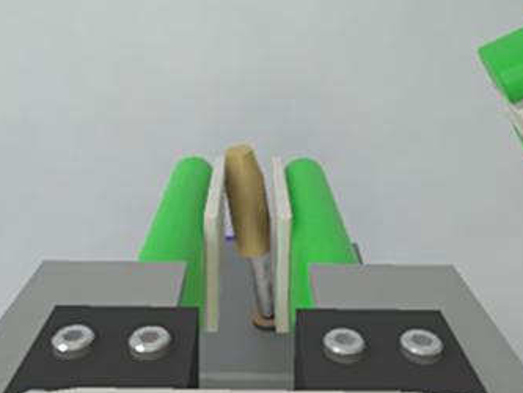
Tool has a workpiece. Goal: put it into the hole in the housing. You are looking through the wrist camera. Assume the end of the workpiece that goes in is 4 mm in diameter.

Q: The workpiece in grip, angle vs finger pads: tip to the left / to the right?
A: right
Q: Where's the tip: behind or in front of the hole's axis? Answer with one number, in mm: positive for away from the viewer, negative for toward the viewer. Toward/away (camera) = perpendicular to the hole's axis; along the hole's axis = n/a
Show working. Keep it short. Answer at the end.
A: Tip at (267, 313), hole at (268, 314)
Gap along the axis ≈ 3.0 mm
Pushed straight in, it lands at (266, 324)
Its miss has a component of 10.2 px toward the viewer
Scale that way ≈ 2.72 px/mm
Offset = 10.2 / 2.72 = 3.7 mm
So: -3.7
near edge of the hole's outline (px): (268, 320)
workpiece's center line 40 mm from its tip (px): (239, 157)
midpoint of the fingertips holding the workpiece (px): (248, 202)
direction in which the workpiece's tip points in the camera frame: [0.16, 0.95, 0.26]
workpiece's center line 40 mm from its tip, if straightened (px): (270, 154)
